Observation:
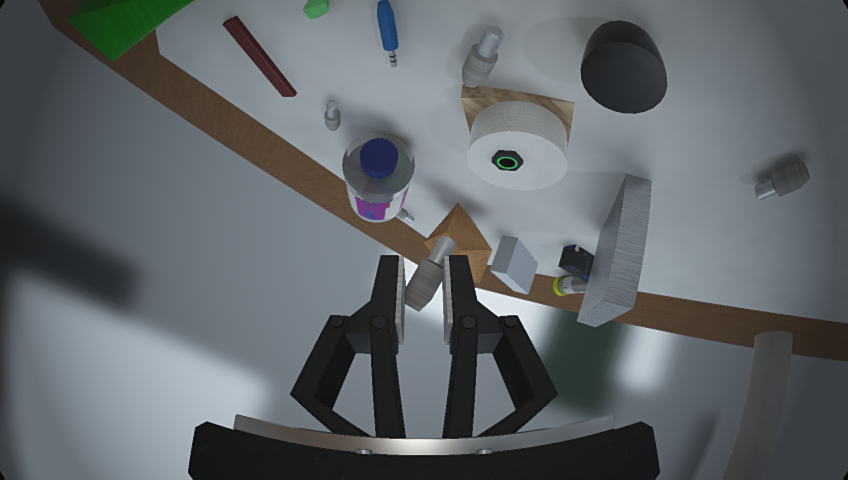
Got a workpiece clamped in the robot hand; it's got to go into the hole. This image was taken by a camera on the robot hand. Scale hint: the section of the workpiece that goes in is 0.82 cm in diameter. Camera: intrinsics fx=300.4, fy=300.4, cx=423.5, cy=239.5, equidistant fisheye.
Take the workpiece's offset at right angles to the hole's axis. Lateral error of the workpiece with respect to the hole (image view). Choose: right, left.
Left

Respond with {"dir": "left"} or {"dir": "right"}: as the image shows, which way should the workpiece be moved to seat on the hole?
{"dir": "right"}

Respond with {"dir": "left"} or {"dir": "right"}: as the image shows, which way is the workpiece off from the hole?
{"dir": "left"}

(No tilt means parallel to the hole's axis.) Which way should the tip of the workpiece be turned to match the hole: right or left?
Left

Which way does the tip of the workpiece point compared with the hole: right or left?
Right

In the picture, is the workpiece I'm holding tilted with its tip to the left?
No
